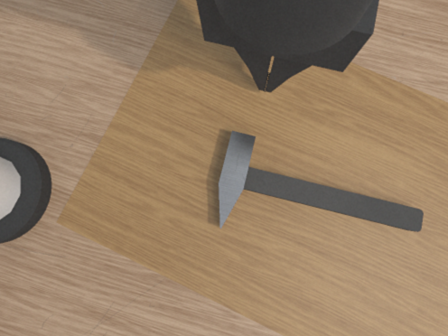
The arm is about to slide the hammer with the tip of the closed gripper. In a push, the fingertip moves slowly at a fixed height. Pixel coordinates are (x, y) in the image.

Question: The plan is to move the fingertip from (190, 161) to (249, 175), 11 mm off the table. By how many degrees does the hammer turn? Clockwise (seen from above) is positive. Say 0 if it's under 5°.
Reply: 0
